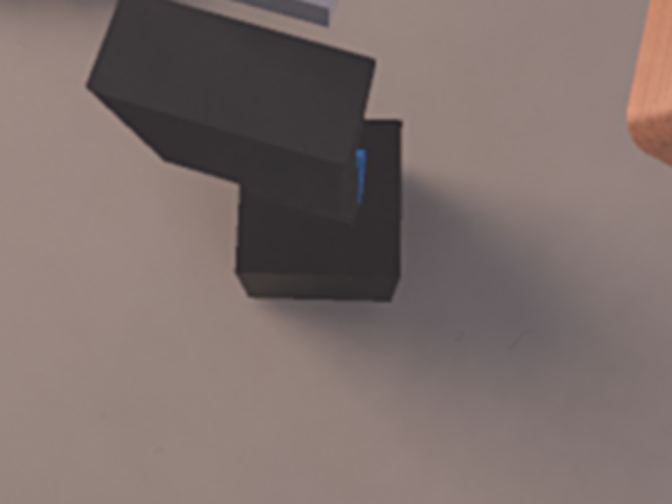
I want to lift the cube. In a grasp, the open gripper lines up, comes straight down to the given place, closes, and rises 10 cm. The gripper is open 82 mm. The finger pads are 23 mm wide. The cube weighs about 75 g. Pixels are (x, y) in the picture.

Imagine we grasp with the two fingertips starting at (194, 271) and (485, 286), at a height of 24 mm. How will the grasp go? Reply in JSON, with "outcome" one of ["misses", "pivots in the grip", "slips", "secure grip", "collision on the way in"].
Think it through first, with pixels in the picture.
Way in: clear.
The fingers overlap it by 19 mm from their tips.
Width at the pads: 44 mm
Once gripped, the pads press on it head-on.
Weight: about 75 g
Center of mass: (321, 214), 18 mm horizontally from the middle of where it's gripped
The pads can hold that.
Answer: {"outcome": "secure grip"}
